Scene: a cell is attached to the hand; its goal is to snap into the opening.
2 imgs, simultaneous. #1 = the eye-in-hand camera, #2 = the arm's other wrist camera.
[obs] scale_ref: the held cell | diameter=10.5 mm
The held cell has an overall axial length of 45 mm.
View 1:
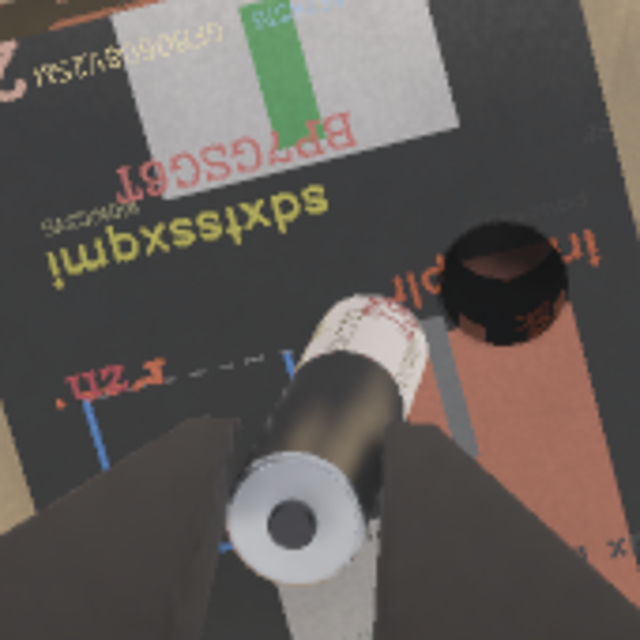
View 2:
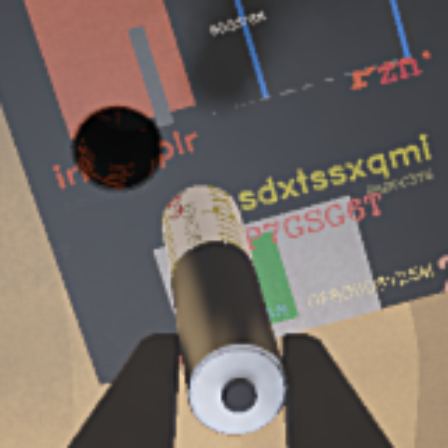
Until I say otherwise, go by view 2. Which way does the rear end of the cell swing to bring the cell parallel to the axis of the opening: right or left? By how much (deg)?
Left, 5 degrees
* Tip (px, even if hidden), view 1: (371, 348)
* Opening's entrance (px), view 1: (503, 286)
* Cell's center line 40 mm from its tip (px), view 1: (302, 502)
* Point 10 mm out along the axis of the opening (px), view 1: (505, 313)
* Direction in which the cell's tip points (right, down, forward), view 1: [0.12, -0.21, 0.97]
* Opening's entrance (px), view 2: (117, 148)
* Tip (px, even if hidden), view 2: (201, 220)
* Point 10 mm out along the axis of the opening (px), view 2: (113, 172)
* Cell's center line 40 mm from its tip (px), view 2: (234, 372)
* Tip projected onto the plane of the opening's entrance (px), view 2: (200, 153)
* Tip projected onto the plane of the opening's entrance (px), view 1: (382, 274)
